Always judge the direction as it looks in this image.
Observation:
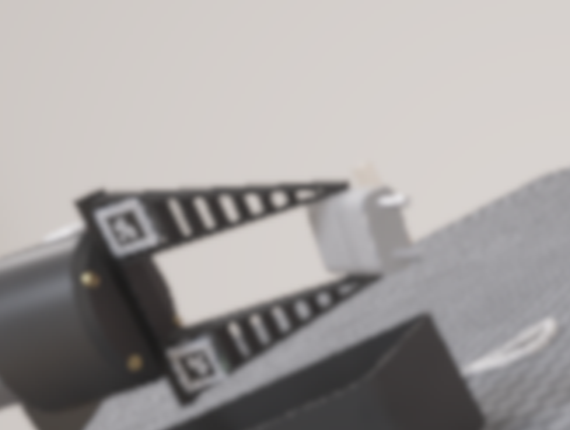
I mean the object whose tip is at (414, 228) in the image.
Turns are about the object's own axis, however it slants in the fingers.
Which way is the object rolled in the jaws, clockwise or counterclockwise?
Clockwise
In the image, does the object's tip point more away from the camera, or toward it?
Toward
